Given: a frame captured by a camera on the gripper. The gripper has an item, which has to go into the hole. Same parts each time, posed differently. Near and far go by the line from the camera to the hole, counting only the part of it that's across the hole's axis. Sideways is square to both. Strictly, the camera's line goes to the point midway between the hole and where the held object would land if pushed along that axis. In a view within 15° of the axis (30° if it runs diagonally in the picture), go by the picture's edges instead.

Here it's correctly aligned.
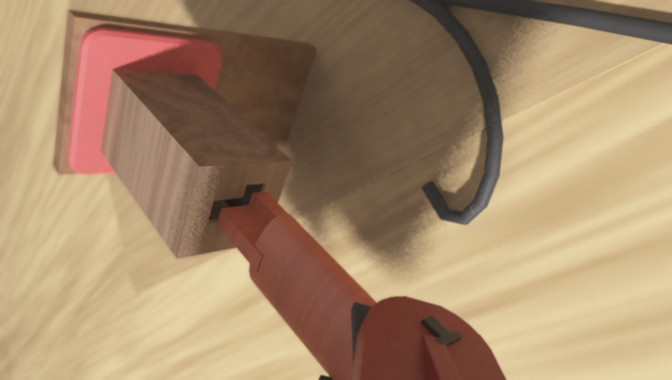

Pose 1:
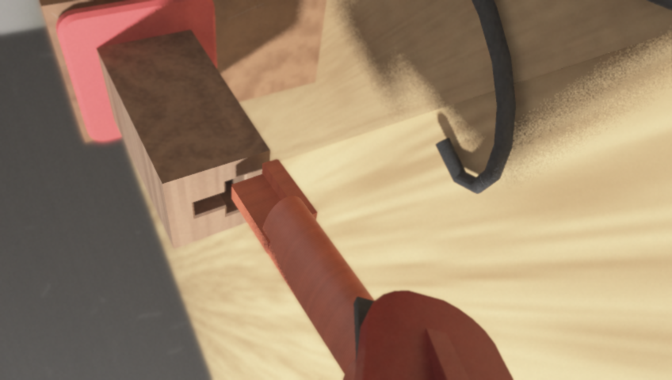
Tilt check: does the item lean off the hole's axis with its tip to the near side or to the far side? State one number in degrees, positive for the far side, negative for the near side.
1
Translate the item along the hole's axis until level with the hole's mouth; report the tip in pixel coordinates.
(247, 171)
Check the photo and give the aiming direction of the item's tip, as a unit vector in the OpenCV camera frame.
[-0.53, -0.69, 0.49]

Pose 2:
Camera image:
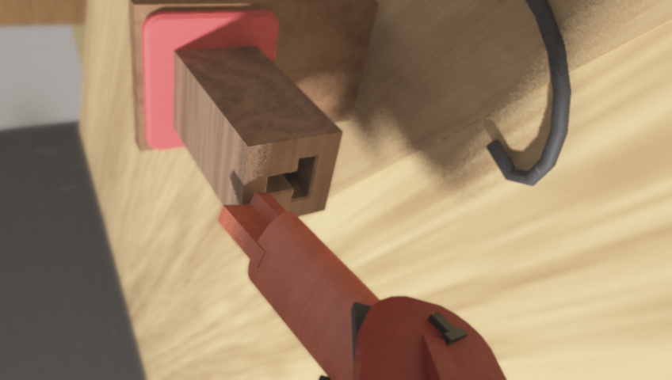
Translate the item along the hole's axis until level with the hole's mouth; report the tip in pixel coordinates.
(237, 207)
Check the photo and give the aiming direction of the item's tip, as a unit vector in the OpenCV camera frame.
[-0.61, -0.55, 0.57]

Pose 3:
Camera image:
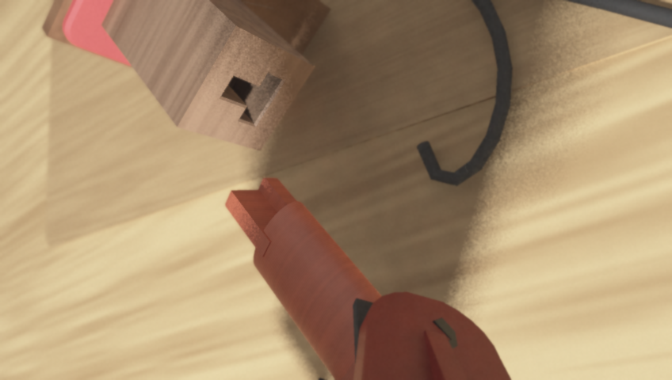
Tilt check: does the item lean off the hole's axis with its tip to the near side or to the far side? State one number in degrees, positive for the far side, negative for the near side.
0
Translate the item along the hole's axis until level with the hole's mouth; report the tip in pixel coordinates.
(224, 166)
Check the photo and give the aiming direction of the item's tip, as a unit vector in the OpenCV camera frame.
[-0.57, -0.62, 0.54]

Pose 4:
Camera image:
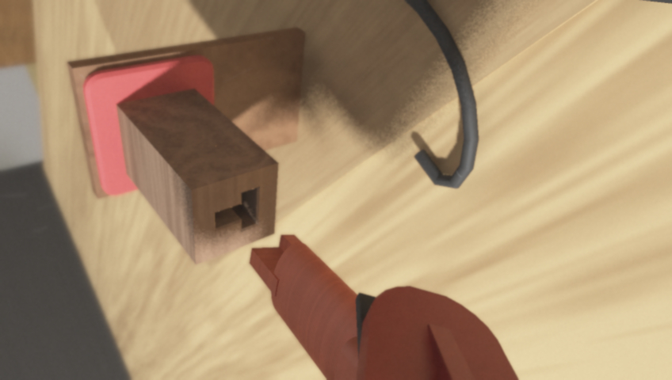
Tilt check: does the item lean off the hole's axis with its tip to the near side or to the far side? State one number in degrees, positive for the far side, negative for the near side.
18
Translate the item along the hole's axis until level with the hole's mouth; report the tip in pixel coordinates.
(243, 225)
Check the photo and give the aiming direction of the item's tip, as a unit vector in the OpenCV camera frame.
[-0.48, -0.35, 0.81]
